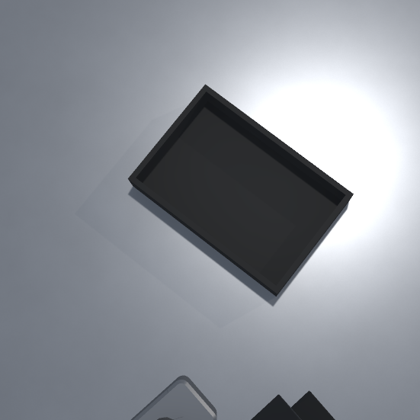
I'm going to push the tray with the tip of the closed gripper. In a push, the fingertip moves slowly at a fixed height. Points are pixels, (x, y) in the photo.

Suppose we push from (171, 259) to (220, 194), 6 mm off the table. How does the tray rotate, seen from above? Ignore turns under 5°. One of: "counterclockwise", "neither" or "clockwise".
clockwise
